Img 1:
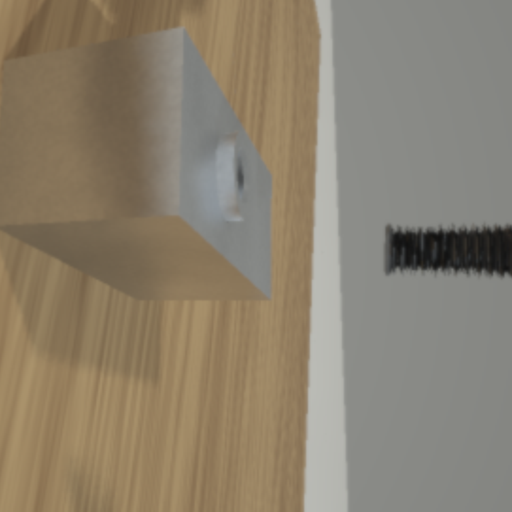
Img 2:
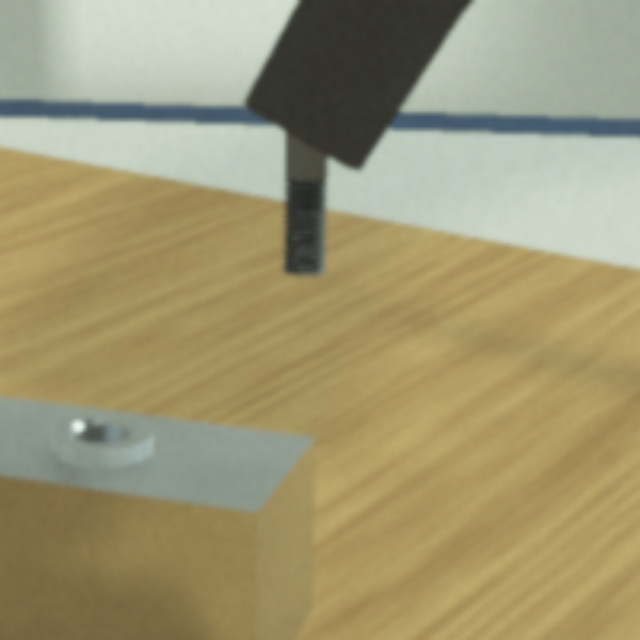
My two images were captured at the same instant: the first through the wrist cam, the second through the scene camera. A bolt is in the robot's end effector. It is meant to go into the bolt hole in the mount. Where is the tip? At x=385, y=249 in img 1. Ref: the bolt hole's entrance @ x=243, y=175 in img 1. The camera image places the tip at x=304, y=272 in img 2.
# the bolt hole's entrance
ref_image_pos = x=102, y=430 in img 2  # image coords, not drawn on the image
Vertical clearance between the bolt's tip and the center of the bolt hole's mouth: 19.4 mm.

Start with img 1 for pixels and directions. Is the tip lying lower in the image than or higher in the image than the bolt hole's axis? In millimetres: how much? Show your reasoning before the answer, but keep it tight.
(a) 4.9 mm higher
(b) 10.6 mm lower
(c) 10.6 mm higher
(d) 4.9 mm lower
Tip at x=385, y=249, bolt hole at x=243, y=175
Gap along the axis ≈ 19.4 mm
Pushed straight in, it lands at x=205, y=255
Its miss has a component of 76.2 px down in the image
Scale that way ≈ 7.2 px/mm
Offset = 76.2 / 7.2 = 10.6 mm
=> b
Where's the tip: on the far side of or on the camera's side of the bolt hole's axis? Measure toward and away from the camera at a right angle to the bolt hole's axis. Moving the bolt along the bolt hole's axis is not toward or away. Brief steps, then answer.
Img 1: tip at x=385, y=249, bolt hole at x=243, y=175
Img 2: tip at x=304, y=272, bolt hole at x=102, y=430
Let g be the gap along the axis, d the offset away from img 1's camera, and s the offset downward in img 1
s ≈ 10.6 mm
In img 1 it looks 14.2 mm out along the axis: 0.98 g + 0.18 d - 0.01 s = 14.2
In img 2 it looks 27.5 mm across the axis (right is positive): -0.99 d + 0.14 s = 27.5
Solving: g = 19.4 mm, d = -26.3 mm
=> camera's side
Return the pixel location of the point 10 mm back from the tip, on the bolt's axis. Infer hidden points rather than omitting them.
x=497, y=250
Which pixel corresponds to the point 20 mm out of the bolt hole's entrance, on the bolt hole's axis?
x=396, y=163
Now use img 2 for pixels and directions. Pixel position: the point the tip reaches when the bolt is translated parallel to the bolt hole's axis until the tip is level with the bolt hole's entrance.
x=302, y=405
